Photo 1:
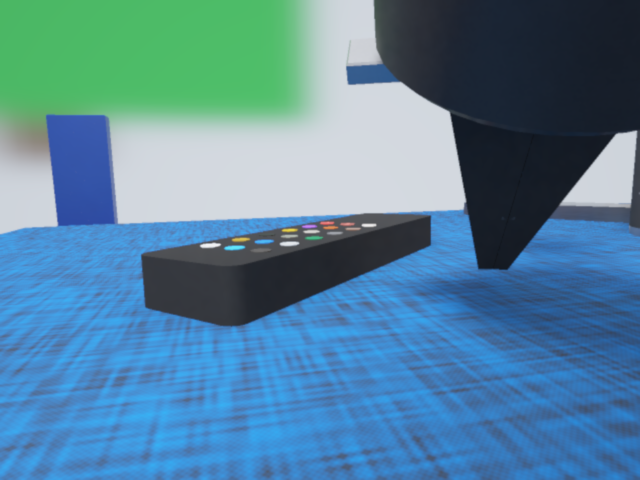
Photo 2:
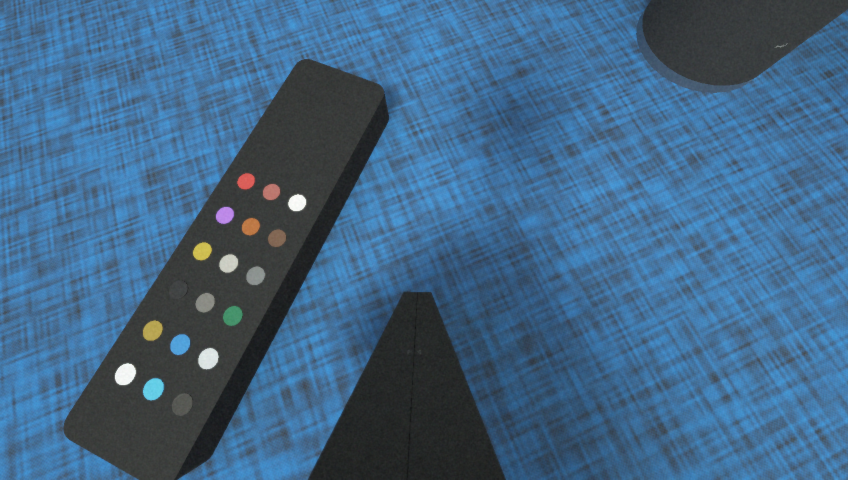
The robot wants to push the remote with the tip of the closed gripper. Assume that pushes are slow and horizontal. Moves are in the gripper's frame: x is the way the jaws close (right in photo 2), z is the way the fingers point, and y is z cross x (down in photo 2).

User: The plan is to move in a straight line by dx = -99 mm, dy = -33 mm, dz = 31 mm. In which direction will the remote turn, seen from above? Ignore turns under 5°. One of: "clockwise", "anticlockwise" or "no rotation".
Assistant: anticlockwise

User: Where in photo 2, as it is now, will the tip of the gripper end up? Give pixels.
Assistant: (190, 194)

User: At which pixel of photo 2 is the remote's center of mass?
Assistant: (257, 241)

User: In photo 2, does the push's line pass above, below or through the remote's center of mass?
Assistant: Above it

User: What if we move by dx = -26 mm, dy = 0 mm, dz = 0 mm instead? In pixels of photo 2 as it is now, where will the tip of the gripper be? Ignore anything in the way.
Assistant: (352, 303)
